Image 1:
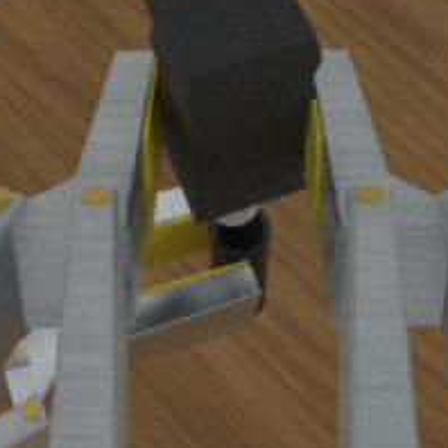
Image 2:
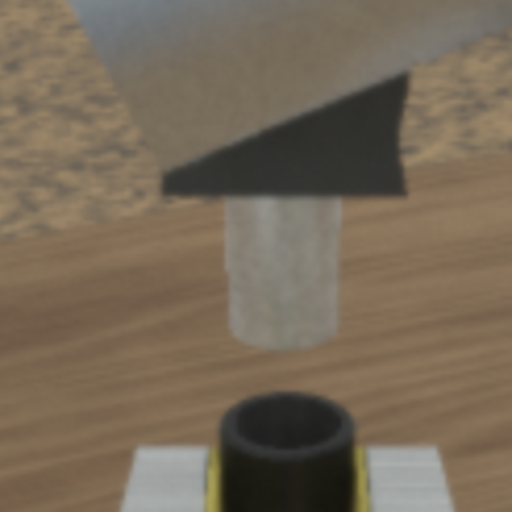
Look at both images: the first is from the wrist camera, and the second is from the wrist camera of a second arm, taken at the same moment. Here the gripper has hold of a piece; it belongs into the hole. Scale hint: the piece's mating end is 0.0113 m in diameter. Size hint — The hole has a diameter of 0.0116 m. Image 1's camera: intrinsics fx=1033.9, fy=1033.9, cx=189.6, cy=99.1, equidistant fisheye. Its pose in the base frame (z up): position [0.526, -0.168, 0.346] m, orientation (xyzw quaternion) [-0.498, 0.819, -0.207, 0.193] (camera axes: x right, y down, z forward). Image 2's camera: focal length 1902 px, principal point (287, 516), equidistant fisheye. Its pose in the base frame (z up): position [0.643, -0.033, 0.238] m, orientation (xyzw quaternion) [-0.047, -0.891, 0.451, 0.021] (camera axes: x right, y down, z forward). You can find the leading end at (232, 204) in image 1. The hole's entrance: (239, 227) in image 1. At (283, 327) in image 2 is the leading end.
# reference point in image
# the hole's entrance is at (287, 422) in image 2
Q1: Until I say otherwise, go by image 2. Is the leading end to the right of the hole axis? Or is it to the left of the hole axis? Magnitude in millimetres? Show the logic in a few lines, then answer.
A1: Leading end at (283, 327), hole at (287, 422)
Gap along the axis ≈ 12.1 mm
Pushed straight in, it lands at (283, 429)
Its miss has a component of 3.3 px to the left
Scale that way ≈ 9.39 px/mm
Offset = 3.3 / 9.39 = 0.4 mm
=> Left, 0.4 mm
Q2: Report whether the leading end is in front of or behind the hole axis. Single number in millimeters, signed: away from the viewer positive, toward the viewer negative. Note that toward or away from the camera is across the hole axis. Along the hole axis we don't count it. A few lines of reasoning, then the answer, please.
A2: Image 2: leading end at (283, 327), hole at (287, 422)
Image 1: leading end at (232, 204), hole at (239, 227)
Let g be the gap along the axis, d the offset away from image 2's camera, and s the offset to the right in image 2
s ≈ -0.3 mm
In image 2 it looks 9.8 mm out along the axis: 0.87 g + 0.49 d = 9.8
In image 1 it looks -1.6 mm across the axis (right is positive): 0.93 d + 0.36 s = -1.6
Solving: g = 12.2 mm, d = -1.6 mm
=> -1.6
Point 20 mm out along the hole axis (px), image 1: (239, 187)
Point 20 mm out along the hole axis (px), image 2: (287, 251)
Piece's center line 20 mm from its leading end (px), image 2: (283, 145)
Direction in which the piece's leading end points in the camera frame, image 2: [0.00, 0.85, 0.53]
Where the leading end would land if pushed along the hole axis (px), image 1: (232, 228)
